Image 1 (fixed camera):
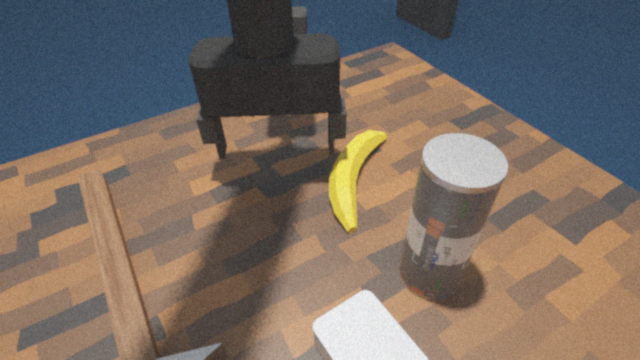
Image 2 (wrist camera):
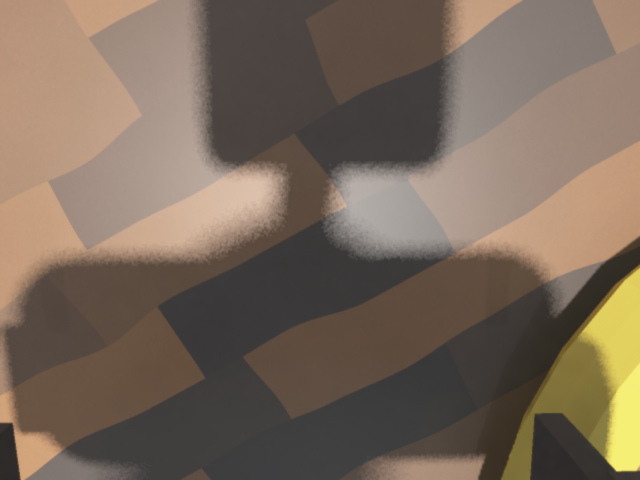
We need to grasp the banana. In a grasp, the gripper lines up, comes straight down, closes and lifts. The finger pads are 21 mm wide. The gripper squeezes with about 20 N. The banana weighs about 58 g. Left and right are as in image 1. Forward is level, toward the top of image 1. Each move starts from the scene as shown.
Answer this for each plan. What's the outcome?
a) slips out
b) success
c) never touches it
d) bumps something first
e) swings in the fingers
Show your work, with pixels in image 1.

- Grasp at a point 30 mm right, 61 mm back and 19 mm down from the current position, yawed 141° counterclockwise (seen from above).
Open fingertips: (264, 182) and (350, 230)
Their height above the table: 10 mm
Way in: clear.
The fingers overlap it by 4 mm from their tips.
They meet a corner or a slope.
That's too steep for friction to hold.
Answer: a

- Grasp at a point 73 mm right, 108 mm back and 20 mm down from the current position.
Open fingertips: (290, 247) and (410, 242)
Their height above the table: 10 mm
Way in: a finger hits the can at (445, 142).
Answer: d

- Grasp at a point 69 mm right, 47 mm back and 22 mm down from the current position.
Open fingertips: (290, 199) and (396, 194)
Their height above the table: 8 mm
Way in: clear.
The fingers overlap it by 16 mm from their tips.
Width at the pads: 27 mm
Once gripped, the pads press on it head-on.
Weight: about 58 g
Center of mass: (351, 168), 40 mm horizontally from the middle of where it's gripped
The pads can hold that.
Answer: b

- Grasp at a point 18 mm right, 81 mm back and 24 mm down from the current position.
Open fingertips: (235, 226) and (348, 221)
Their height above the table: 6 mm
Way in: a finger hits the banana at (349, 206).
Answer: d

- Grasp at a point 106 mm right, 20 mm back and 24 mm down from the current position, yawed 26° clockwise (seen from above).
Open fingertips: (329, 165) and (427, 192)
Their height above the table: 6 mm
Way in: clear.
The fingers overlap it by 18 mm from their tips.
Width at the pads: 29 mm
Once gripped, the pads press on it about 5° from head-on.
Weight: about 58 g
Center of mass: (351, 168), 6 mm horizontally from the middle of where it's gripped
The pads can hold that.
Answer: b
